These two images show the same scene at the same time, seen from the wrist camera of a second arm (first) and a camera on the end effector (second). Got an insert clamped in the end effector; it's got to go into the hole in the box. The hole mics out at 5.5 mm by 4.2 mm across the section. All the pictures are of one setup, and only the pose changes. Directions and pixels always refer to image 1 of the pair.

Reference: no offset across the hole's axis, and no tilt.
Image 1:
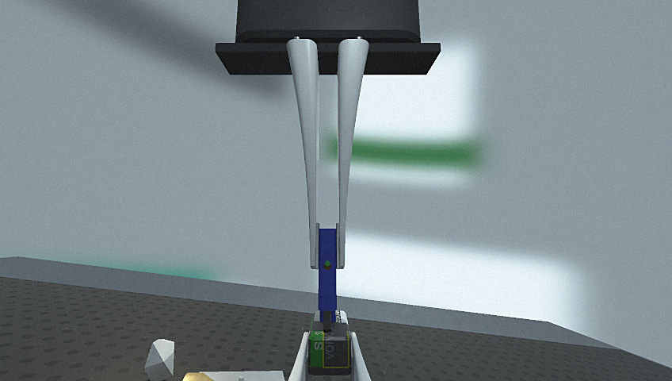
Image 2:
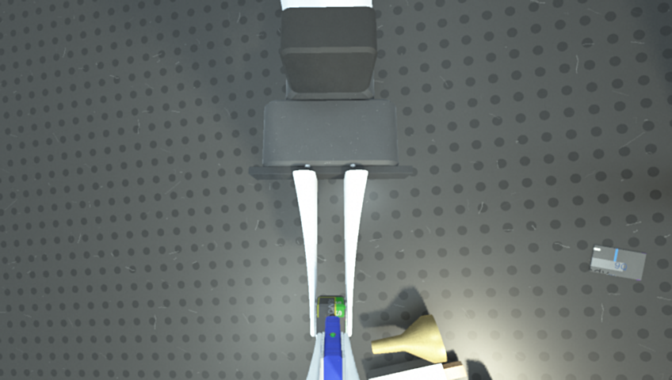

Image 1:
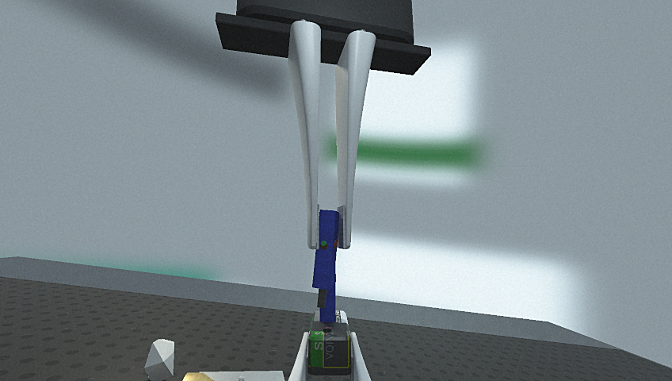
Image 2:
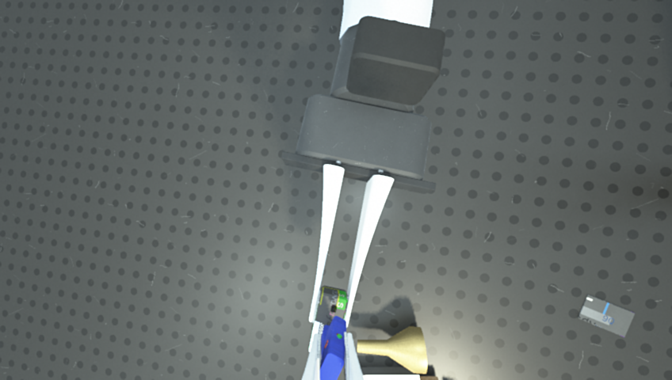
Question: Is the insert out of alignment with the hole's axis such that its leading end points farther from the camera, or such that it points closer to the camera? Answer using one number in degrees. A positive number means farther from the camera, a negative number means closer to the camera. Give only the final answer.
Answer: 0

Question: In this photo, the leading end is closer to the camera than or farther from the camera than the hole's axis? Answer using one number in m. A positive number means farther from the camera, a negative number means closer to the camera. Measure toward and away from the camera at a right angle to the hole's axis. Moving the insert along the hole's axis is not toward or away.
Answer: 0.002
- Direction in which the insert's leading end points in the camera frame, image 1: [-0.09, 0.98, -0.16]
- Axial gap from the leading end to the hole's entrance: 0.011 m

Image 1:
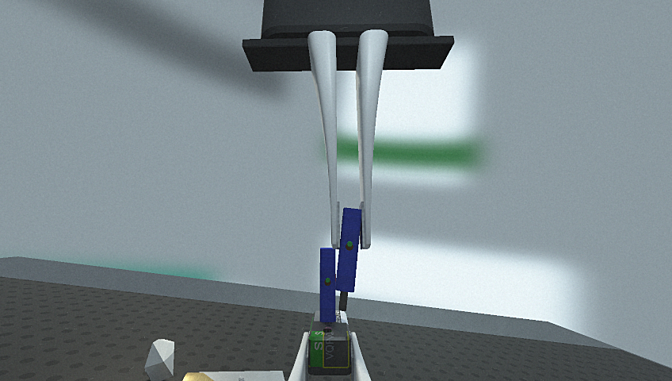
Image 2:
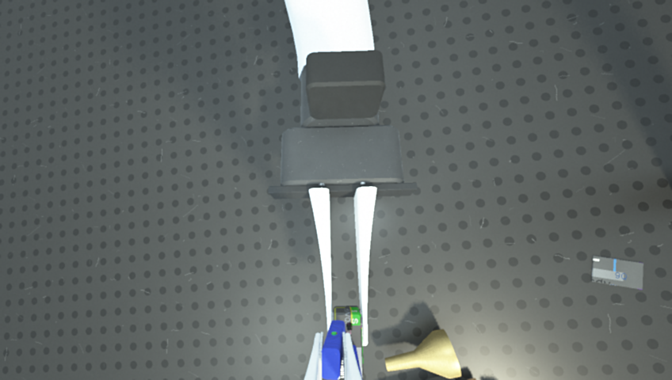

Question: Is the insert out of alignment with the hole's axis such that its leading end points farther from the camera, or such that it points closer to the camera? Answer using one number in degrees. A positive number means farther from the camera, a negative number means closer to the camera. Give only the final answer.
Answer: 2

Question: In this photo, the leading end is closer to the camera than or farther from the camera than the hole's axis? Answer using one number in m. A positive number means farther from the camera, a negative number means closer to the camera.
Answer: -0.005
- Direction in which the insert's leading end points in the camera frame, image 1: [-0.11, 0.99, -0.13]
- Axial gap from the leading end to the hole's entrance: 0.011 m

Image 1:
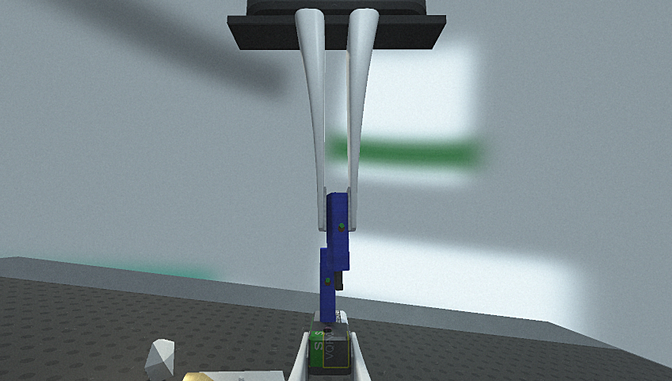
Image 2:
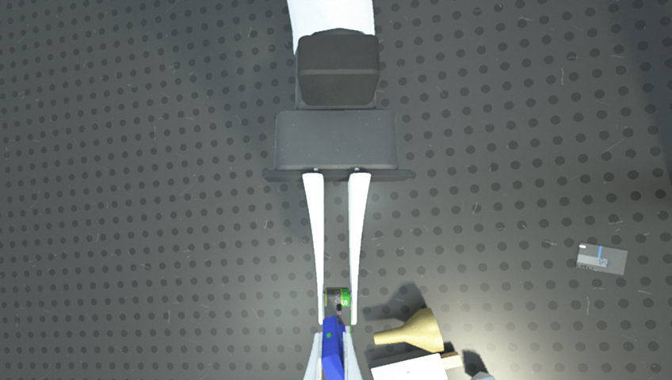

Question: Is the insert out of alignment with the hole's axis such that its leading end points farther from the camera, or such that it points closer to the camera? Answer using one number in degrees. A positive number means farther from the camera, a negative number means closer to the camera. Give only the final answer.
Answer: 0

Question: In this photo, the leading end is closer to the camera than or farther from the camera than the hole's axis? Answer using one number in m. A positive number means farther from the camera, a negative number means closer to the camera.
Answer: 0.000
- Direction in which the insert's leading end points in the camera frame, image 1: [0.02, 0.99, -0.16]
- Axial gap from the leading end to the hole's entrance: 0.020 m

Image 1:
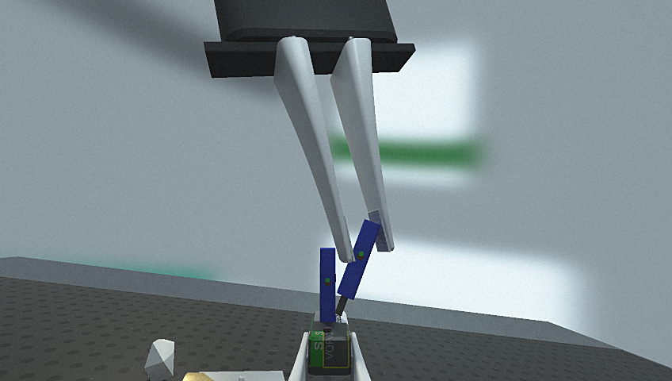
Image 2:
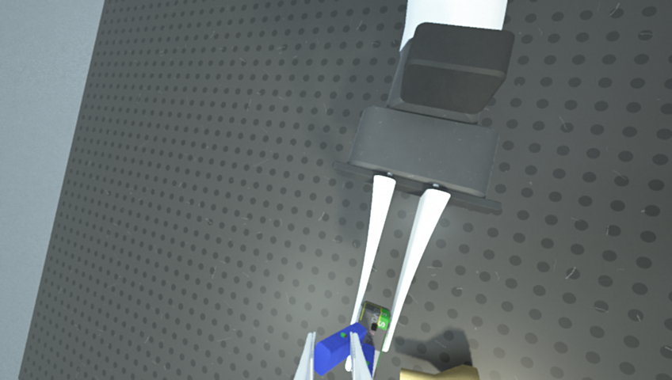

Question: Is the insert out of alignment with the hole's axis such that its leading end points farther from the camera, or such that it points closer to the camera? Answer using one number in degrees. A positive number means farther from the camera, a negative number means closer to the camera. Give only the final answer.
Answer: 0

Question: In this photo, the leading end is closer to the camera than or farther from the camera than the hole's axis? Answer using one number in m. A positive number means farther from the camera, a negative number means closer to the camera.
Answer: 0.001
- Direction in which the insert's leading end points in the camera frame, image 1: [-0.37, 0.91, -0.15]
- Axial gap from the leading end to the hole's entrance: 0.008 m

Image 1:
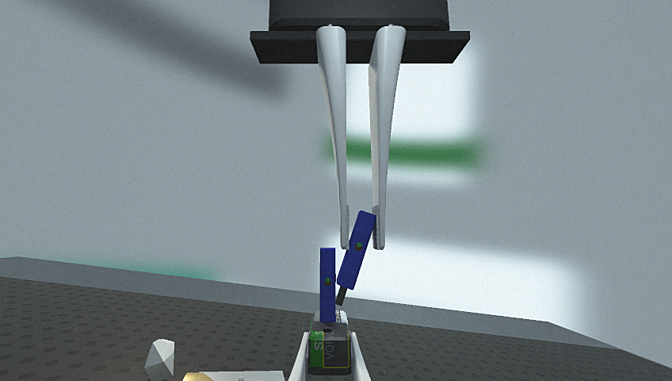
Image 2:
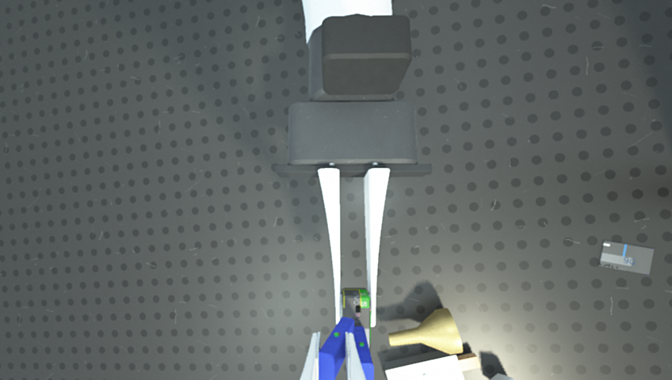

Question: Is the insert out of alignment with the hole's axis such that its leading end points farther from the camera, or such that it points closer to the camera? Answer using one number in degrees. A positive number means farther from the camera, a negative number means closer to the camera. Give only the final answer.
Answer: 1

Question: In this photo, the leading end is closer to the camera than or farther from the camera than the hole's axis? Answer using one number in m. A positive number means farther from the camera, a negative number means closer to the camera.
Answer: 0.003
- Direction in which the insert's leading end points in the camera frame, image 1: [-0.33, 0.94, -0.13]
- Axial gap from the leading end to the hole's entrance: 0.012 m
